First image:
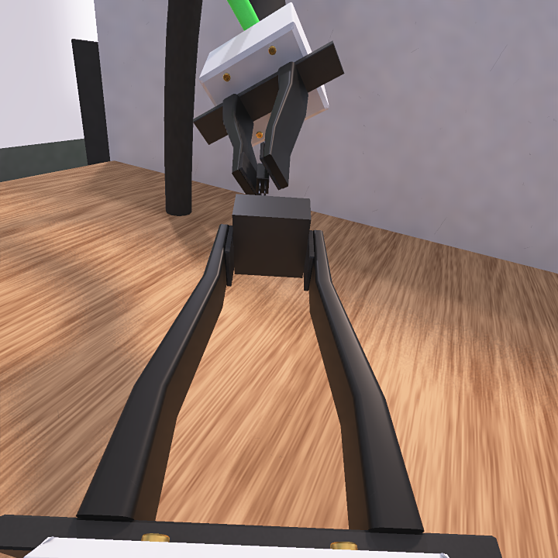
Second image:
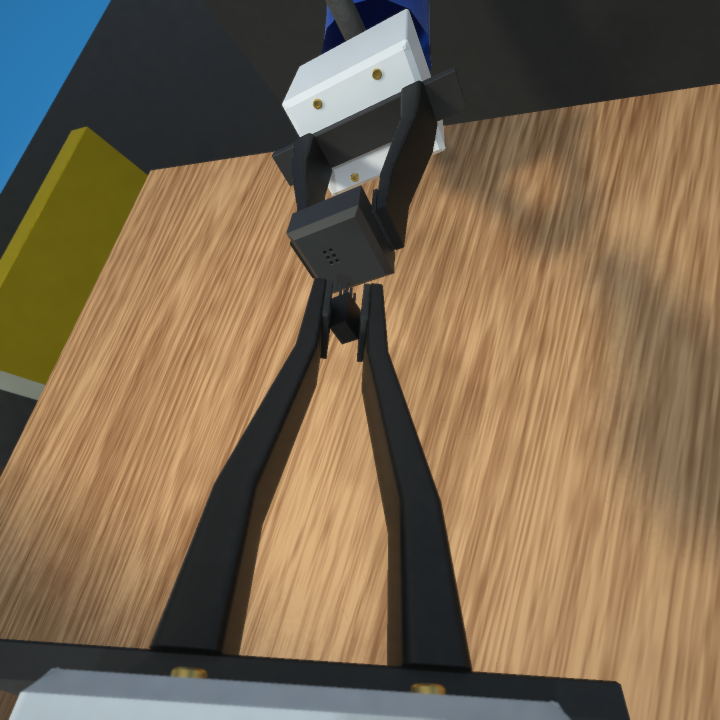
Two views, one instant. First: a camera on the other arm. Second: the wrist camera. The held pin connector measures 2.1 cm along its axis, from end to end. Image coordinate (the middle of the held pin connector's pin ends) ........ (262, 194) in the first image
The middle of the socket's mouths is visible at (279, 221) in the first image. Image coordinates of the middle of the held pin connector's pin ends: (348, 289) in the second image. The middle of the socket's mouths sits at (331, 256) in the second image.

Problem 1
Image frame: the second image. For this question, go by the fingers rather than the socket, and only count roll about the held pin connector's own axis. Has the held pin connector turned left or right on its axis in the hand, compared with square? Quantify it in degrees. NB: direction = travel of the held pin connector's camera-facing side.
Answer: Left, 32°

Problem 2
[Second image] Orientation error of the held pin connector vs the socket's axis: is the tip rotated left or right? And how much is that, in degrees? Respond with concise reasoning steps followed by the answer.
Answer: Tip at (348, 289)
20 mm back along its center line: (344, 331)
If it were straight, that would be at (342, 331)
The difference has a component of 1.9 px right
At about 3.21 px/mm, that's 1.9 / 3.21 = 0.6 mm
Its back end leans asin(0.6 / 20) = 2° that way, so its tip points left
=> Left, 2°

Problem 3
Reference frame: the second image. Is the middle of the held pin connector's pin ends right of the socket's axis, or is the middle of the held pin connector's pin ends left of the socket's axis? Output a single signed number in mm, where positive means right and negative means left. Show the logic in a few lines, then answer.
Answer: Tip at (348, 289), socket at (331, 256)
Gap along the axis ≈ 21.3 mm
Pushed straight in, it lands at (353, 252)
Its miss has a component of 21.0 px right
Scale that way ≈ 2.7 px/mm
Offset = 21.0 / 2.7 = 7.8 mm
=> 7.8

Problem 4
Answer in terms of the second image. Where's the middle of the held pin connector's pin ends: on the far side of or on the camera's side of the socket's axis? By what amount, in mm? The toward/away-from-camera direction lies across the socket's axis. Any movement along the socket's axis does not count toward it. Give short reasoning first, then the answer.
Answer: The second image: tip at (348, 289), socket at (331, 256)
The first image: tip at (262, 194), socket at (279, 221)
Let g be the gap along the axis, d the offset away from the second image's camera, and s the offset to the right in the second image
s ≈ 7.8 mm
In the second image it looks 9.6 mm out along the axis: 0.6 g + 0.8 d - 0.03 s = 9.6
In the first image it looks 12.1 mm out along the axis: 0.61 g - 0.66 d - 0.44 s = 12.1
Solving: g = 21.4 mm, d = -3.8 mm
=> Camera's side, 3.8 mm
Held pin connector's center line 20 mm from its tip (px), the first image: (263, 172)
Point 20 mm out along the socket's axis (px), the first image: (280, 194)
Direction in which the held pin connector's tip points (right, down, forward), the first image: [0.00, 0.72, -0.69]
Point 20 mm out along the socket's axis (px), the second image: (324, 291)
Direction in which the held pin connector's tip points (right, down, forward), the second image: [0.04, -0.74, 0.67]
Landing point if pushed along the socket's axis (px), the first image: (259, 222)

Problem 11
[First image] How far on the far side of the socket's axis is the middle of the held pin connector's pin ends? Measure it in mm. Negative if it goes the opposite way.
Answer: 1.6

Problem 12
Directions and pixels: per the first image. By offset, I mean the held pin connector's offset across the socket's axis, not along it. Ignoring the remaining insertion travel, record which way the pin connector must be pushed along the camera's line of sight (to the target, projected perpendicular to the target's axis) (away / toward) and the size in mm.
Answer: Toward, 1.6 mm
